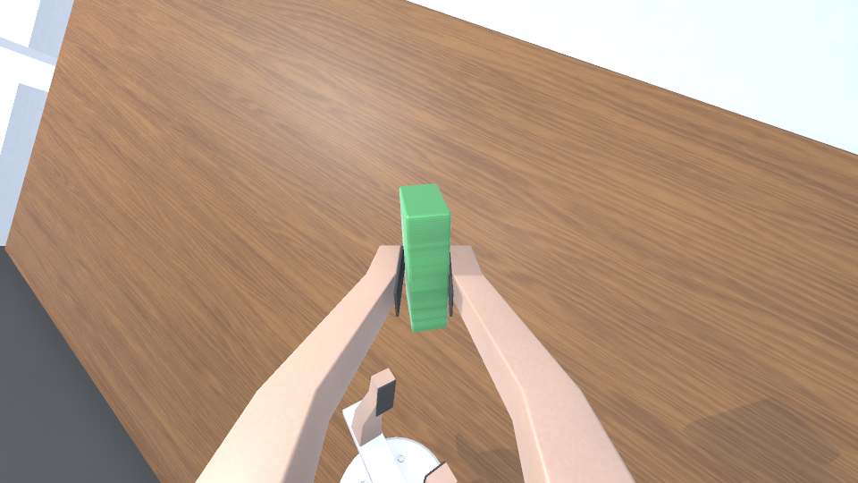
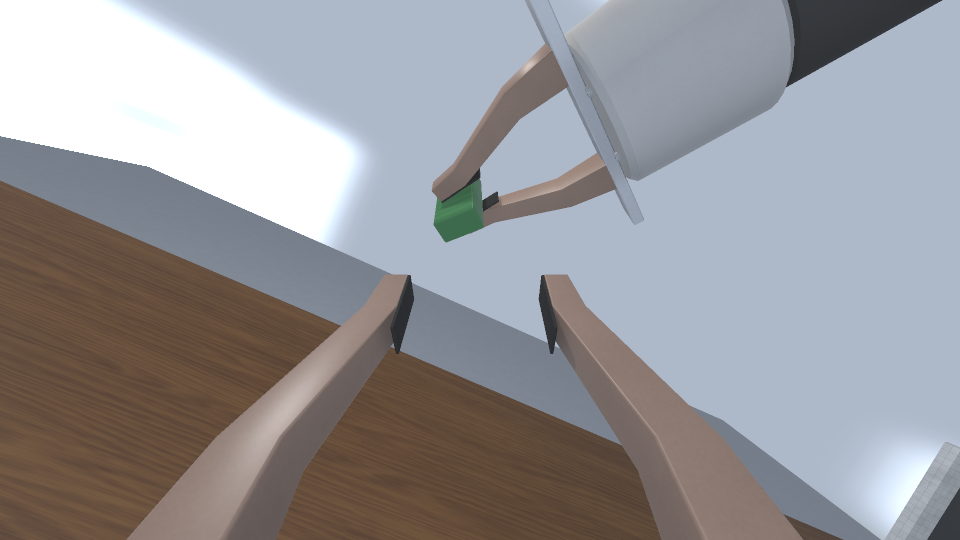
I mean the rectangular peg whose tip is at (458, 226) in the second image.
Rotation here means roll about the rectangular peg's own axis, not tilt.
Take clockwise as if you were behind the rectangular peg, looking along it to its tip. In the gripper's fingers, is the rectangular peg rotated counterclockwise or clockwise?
counterclockwise

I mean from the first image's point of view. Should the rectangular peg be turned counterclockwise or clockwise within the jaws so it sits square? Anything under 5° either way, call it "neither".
clockwise

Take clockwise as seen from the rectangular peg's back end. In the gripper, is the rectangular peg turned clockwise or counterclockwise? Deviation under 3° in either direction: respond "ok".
counterclockwise

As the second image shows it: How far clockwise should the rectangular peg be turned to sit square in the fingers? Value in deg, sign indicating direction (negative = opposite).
-10
